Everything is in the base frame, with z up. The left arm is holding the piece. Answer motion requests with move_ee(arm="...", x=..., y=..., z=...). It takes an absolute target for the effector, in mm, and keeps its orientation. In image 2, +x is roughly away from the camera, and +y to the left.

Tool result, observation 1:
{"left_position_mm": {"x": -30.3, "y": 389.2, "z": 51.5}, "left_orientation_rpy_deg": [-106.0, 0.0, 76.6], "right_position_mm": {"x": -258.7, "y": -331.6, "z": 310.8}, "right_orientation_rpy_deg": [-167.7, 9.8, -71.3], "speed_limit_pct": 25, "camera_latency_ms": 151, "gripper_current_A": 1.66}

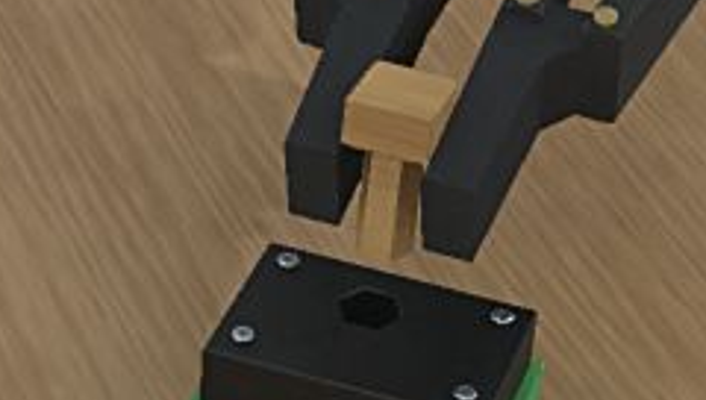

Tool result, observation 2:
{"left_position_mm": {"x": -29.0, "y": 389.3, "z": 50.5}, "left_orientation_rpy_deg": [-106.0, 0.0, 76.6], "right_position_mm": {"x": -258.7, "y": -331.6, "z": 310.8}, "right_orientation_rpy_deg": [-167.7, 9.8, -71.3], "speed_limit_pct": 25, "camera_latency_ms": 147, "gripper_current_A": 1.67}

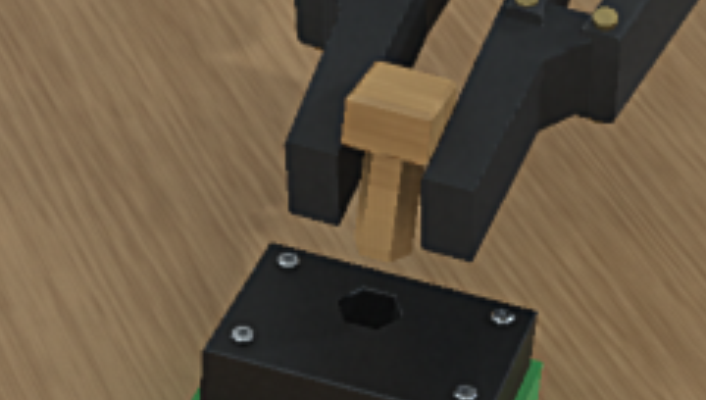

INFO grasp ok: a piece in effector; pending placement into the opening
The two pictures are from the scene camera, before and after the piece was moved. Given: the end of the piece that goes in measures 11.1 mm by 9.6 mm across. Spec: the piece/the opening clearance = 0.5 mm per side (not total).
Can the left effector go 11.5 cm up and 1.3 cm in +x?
move_ee(arm="left", x=-16.0, y=389.3, z=165.5)

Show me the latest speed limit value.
25%

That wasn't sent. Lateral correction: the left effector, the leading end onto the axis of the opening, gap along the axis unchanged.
move_ee(arm="left", x=-33.6, y=390.3, z=50.5)
